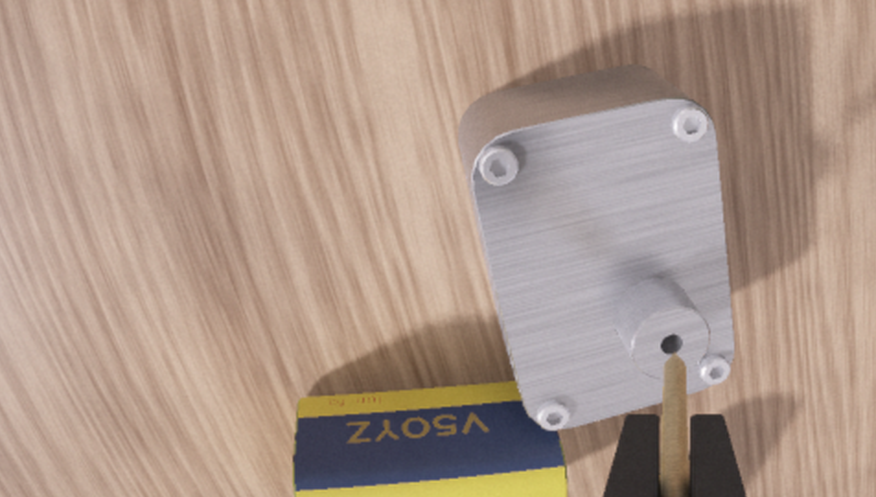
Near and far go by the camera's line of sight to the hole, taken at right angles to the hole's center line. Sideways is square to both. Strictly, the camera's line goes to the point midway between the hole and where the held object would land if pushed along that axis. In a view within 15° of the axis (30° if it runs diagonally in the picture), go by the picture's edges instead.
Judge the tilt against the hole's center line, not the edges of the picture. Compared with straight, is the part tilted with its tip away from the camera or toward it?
It's tilted with its tip away from the camera.
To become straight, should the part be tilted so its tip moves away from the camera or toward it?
It should be tilted so its tip moves toward the camera.
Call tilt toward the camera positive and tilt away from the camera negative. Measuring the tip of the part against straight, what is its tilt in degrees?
-16.9°
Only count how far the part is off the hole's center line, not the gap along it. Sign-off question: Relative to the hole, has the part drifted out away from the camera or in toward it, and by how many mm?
In toward the camera, 4 mm
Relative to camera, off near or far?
Near
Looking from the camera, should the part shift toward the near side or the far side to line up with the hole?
Far side
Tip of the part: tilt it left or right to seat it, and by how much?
Left by 12.5°
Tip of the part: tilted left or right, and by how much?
Right by 12.5°
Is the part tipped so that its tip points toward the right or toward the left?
Its tip points toward the right.
